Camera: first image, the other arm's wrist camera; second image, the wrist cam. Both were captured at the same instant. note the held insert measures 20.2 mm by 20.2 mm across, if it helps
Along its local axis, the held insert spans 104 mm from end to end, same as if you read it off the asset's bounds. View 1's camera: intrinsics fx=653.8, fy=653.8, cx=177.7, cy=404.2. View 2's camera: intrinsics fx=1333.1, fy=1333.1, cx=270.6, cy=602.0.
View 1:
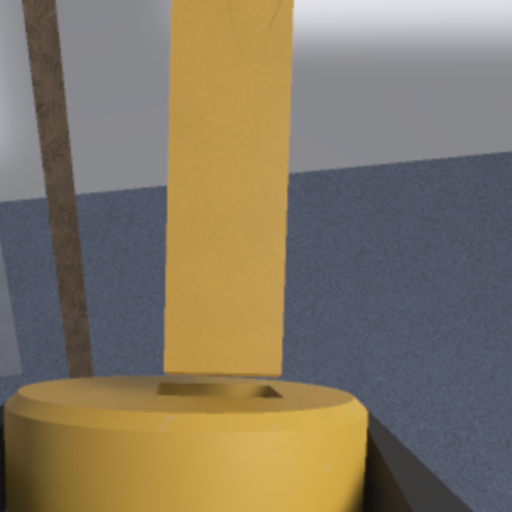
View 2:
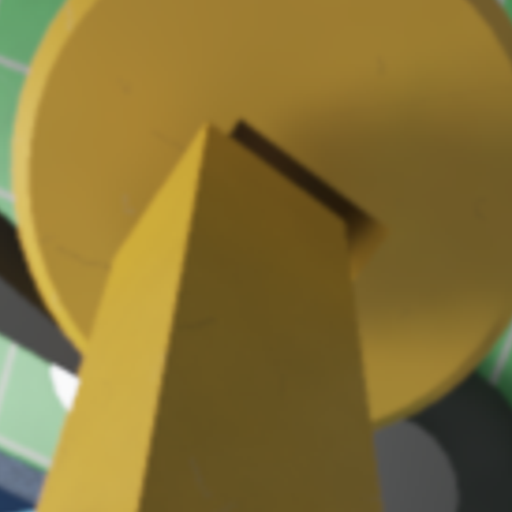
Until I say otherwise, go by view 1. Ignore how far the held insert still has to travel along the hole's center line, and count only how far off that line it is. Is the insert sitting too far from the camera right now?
No

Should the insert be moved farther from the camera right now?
Yes

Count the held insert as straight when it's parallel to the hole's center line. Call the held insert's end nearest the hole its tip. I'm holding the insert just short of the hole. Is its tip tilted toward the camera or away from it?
Toward the camera.

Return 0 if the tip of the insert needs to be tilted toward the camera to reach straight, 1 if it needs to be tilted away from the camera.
1
